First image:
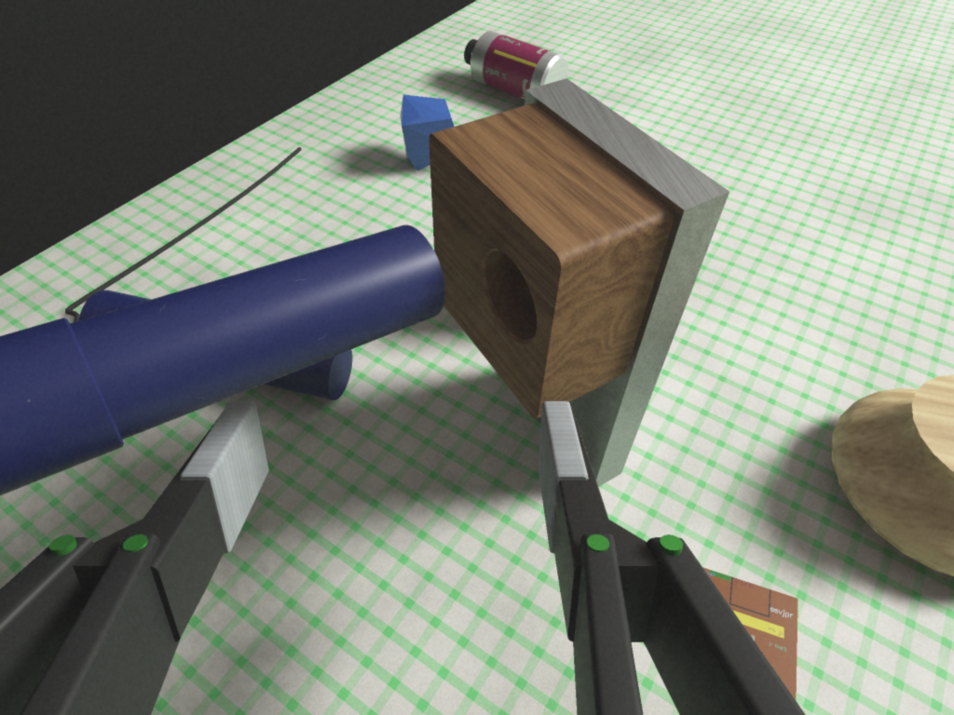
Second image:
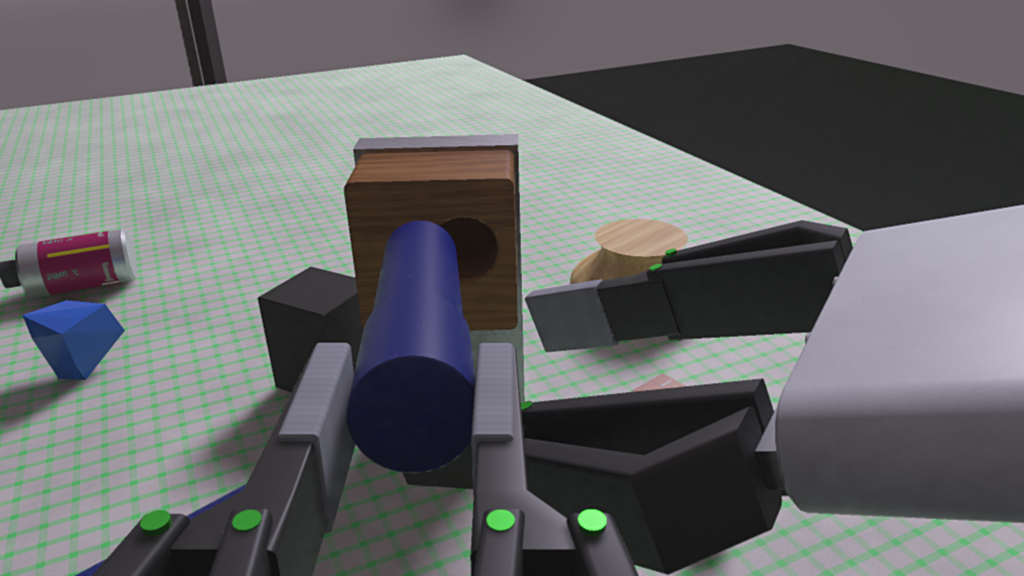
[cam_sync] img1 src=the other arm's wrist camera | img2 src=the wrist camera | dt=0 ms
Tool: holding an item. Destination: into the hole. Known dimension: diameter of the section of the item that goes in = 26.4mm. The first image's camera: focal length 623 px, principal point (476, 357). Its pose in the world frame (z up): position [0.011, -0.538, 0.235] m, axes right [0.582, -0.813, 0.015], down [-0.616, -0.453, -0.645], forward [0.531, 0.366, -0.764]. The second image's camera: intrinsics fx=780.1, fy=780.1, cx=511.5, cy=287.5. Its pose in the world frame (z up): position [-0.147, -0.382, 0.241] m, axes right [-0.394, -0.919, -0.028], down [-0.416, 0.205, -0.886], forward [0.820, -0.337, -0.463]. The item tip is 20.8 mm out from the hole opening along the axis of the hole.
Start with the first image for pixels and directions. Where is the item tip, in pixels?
(417, 271)
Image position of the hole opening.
(507, 297)
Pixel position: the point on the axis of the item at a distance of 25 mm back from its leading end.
(335, 300)
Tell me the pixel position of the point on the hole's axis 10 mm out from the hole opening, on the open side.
(477, 309)
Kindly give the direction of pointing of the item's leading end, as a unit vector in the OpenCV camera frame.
[0.79, -0.36, 0.50]
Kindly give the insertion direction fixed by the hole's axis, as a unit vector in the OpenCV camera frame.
[0.86, -0.39, 0.34]
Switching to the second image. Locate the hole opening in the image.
(464, 249)
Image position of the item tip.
(420, 255)
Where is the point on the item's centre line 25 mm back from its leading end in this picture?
(419, 276)
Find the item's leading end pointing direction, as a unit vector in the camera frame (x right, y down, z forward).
[-0.10, -0.33, 0.94]
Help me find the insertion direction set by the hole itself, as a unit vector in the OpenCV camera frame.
[0.00, -0.46, 0.89]
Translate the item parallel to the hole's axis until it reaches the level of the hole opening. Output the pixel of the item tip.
(426, 232)
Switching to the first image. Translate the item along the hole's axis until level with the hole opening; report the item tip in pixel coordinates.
(481, 247)
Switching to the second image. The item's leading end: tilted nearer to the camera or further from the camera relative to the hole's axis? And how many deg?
further, 9°
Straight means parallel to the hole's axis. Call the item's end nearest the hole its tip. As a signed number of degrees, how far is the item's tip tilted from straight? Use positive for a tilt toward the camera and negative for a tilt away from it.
-9°
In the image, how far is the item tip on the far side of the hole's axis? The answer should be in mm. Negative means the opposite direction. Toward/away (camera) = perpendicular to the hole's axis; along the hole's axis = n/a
-4
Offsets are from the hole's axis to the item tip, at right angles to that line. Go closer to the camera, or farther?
Farther.
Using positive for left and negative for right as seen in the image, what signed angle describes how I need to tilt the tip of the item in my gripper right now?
-4°
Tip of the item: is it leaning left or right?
Left.
